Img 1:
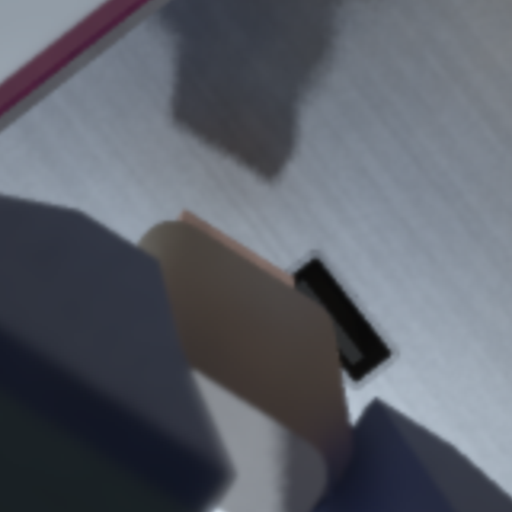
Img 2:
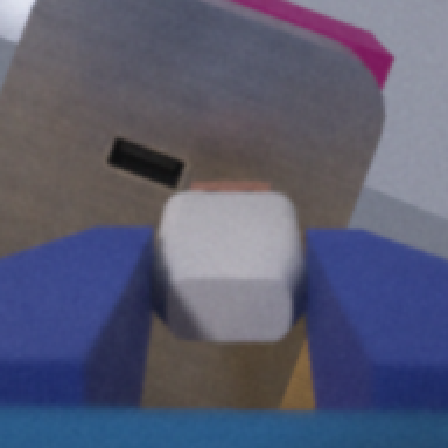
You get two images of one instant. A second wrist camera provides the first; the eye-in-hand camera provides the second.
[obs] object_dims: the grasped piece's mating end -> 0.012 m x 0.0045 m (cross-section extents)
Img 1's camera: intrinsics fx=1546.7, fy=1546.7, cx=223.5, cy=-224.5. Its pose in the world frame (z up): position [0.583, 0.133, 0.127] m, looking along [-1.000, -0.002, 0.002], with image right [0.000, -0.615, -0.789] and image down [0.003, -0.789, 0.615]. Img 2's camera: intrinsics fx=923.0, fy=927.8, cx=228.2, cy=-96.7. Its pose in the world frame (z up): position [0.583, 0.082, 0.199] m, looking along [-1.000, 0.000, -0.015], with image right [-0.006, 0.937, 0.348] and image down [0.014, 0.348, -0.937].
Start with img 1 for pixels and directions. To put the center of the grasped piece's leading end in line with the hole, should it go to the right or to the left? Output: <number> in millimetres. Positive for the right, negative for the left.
10
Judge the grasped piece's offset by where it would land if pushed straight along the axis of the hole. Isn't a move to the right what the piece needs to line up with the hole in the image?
Yes
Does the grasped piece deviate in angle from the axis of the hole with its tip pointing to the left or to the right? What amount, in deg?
0°
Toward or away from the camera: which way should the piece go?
Away from the camera
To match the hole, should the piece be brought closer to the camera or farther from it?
Farther
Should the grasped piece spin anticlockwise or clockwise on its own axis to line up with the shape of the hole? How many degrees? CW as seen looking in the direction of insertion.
20° clockwise
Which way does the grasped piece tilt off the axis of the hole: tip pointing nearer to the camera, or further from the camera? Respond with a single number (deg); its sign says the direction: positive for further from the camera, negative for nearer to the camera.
0
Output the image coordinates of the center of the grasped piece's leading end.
(226, 262)
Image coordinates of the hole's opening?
(335, 319)
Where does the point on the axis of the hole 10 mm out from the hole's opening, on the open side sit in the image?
(343, 358)
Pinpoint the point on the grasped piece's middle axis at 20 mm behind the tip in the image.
(225, 344)
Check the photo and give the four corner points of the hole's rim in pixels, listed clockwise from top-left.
(277, 285), (316, 254), (393, 354), (354, 384)
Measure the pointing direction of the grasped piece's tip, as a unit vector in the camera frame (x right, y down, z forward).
[0.00, -0.01, 1.00]
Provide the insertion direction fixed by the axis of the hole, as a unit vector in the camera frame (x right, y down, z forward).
[0.00, 0.00, 1.00]
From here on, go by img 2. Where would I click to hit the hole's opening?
(146, 163)
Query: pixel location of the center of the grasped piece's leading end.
(229, 196)
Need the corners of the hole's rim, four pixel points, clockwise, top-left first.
(115, 136), (186, 162), (176, 190), (105, 163)
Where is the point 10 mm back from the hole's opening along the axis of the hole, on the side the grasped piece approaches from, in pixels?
(139, 182)
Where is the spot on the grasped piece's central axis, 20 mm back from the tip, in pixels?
(229, 245)
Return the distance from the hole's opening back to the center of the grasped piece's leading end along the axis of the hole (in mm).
11
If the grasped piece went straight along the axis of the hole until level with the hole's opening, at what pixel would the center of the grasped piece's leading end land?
(230, 175)
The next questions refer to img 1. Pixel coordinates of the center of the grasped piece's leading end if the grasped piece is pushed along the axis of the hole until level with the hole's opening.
(226, 228)
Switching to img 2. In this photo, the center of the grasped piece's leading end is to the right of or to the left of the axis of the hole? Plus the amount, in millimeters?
14 mm right
